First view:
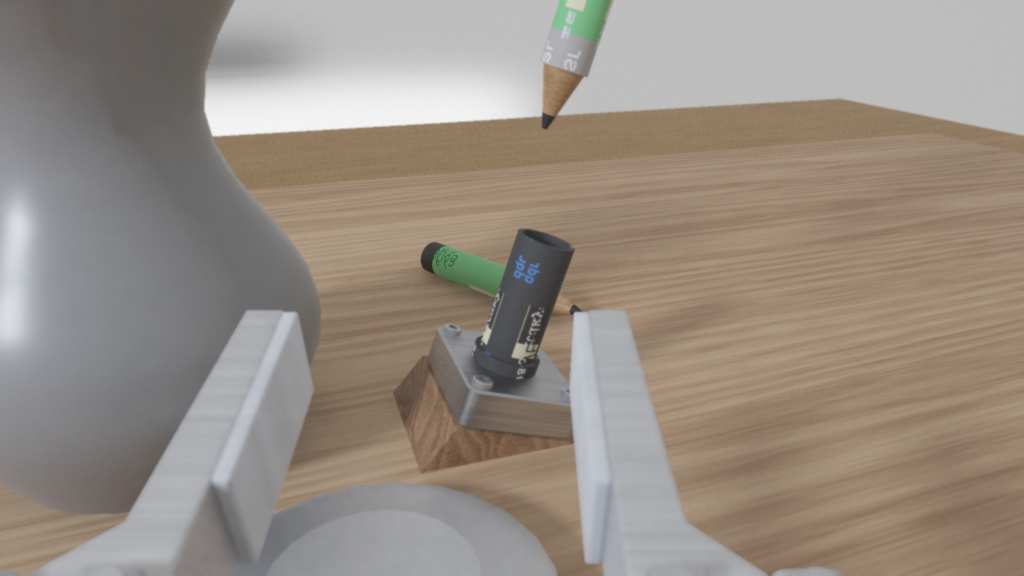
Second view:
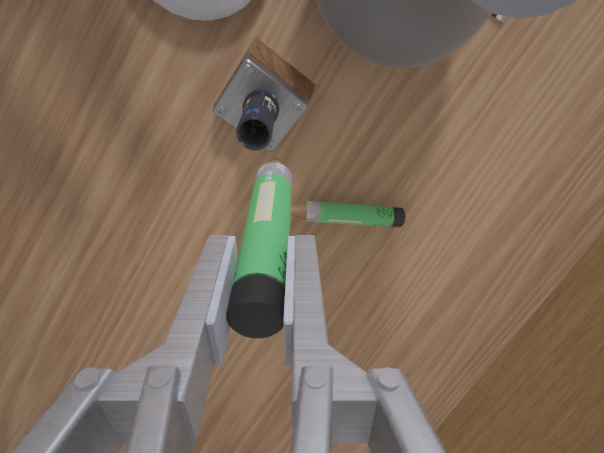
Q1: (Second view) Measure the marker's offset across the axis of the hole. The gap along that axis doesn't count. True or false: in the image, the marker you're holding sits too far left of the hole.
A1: False
